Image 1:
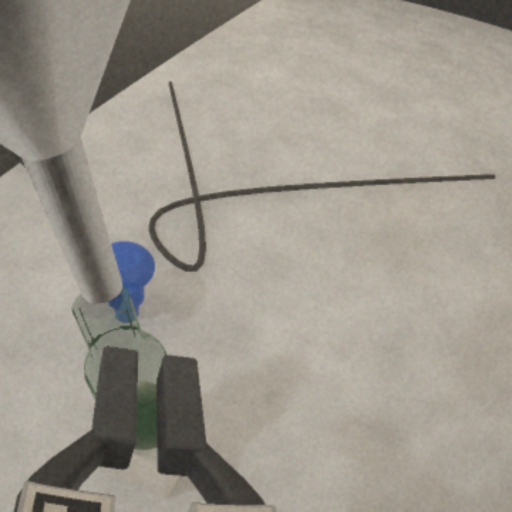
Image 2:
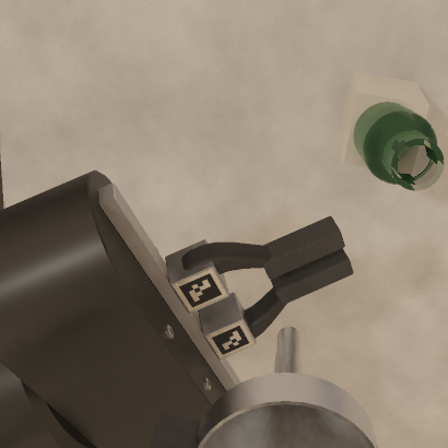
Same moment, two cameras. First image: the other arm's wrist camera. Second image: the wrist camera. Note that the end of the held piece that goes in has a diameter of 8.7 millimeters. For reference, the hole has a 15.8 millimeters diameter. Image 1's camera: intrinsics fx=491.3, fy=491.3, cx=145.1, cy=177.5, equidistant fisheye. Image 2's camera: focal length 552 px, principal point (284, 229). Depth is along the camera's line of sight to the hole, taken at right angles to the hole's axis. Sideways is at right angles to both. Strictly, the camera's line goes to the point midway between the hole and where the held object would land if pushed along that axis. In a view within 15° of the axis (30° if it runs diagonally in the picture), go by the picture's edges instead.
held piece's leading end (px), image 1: (102, 288)
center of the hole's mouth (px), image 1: (100, 302)
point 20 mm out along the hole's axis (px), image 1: (84, 258)
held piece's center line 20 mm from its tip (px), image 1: (65, 187)
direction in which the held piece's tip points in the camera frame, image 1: [0.22, 0.85, 0.49]
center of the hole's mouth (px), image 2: (417, 165)
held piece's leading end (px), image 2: (288, 336)
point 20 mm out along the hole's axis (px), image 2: (430, 176)
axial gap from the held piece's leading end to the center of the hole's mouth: 60.1 mm
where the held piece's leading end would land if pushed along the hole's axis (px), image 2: (288, 263)
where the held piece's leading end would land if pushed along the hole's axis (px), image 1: (168, 458)
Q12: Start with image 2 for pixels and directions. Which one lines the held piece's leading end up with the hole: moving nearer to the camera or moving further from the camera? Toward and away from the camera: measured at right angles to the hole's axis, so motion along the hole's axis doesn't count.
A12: nearer
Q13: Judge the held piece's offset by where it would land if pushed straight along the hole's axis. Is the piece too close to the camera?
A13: No.
